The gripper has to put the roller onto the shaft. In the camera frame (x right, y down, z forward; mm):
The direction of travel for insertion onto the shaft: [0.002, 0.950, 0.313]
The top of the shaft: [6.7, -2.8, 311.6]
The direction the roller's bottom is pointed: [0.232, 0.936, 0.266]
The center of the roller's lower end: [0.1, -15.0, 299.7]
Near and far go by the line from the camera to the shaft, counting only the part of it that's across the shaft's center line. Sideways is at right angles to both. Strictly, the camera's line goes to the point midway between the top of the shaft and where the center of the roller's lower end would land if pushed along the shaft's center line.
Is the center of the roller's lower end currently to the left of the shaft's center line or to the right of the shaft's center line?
Left

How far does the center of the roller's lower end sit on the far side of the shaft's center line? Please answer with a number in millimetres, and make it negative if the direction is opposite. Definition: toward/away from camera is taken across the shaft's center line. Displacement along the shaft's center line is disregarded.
-8

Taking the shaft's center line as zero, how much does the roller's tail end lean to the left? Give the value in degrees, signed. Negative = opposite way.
13

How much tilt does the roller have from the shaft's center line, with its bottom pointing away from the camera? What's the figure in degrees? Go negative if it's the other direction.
-2
